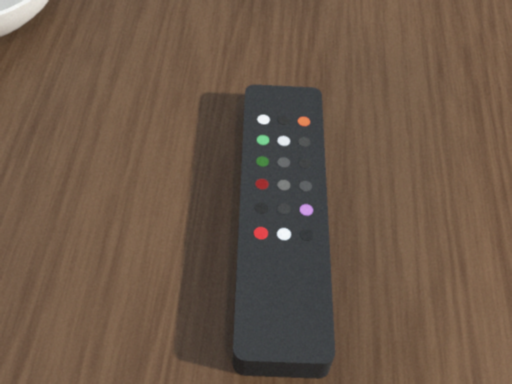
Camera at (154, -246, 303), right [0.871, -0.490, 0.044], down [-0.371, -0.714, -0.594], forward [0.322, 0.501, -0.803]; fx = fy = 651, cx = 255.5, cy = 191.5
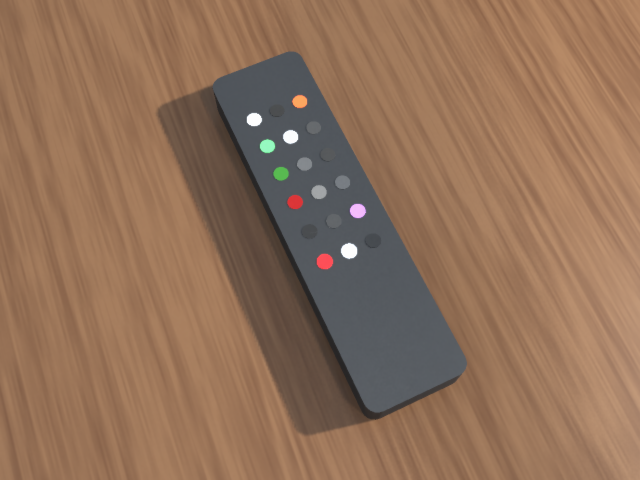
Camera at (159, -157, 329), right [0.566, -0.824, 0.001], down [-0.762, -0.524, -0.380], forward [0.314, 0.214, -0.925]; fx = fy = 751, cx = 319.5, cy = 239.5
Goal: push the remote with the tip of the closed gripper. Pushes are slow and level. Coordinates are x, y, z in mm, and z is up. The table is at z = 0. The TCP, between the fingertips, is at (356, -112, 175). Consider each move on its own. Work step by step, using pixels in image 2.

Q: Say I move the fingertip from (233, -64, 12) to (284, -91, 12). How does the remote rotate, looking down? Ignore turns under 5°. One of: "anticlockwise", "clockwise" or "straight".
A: Center of mass: (329, 222)
Path: (239, 275) to (353, 220)
Looking along the push, its line passes 5 mm right of the center of mass.
Pushing on the right turns it counterclockwise.
Answer: anticlockwise

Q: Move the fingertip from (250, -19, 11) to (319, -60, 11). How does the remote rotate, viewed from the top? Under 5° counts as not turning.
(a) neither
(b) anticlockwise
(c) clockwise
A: Center of mass: (329, 222)
Path: (184, 196) to (339, 133)
Looking along the push, its line passes 40 mm left of the center of mass.
Pushing on the left turns it clockwise.
Answer: c

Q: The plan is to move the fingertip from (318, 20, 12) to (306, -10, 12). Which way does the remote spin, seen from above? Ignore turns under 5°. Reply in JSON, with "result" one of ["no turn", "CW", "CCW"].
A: Center of mass: (329, 222)
Path: (208, 57) to (241, 101)
The line of the push goes through the center of mass.
That leaves almost no lever to turn it.
Answer: {"result": "no turn"}
